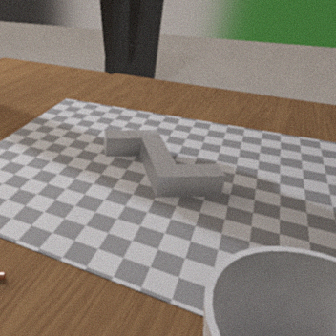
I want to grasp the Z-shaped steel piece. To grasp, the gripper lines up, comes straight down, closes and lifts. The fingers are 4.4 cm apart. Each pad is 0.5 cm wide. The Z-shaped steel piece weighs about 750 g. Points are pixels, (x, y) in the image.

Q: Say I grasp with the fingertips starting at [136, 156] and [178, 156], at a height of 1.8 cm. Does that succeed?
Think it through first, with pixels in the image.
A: Way in: clear.
The fingers overlap it by 0.6 cm from their tips.
Width at the pads: 2.1 cm
Once gripped, the pads press on it head-on.
Weight: about 750 g
Center of mass: [156, 159], 0.3 cm horizontally from the middle of where it's gripped
The pads can hold that.
Answer: Yes
